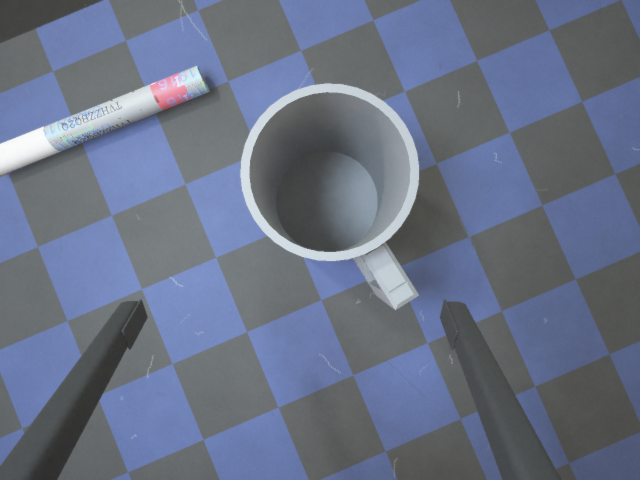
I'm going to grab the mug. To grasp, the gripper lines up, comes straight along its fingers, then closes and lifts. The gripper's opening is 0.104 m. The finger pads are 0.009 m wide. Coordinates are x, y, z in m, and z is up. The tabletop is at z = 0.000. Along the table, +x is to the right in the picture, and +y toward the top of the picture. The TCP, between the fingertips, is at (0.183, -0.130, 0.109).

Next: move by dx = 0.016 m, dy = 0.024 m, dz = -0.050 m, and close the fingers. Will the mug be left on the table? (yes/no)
no

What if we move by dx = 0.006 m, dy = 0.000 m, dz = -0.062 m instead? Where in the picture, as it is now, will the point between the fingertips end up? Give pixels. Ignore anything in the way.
(314, 291)

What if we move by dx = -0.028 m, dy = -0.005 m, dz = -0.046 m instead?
(241, 304)
